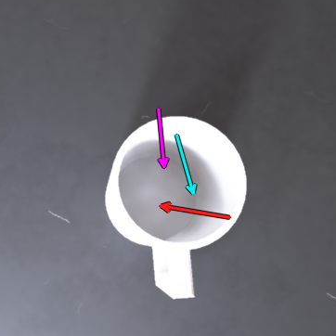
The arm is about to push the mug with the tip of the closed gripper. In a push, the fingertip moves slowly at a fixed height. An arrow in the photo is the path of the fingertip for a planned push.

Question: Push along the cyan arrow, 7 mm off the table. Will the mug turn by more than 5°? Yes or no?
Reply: Yes

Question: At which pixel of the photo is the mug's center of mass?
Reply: (161, 201)

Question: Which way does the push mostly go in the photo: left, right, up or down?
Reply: down

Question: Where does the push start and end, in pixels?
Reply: From (176, 135) to (193, 193)
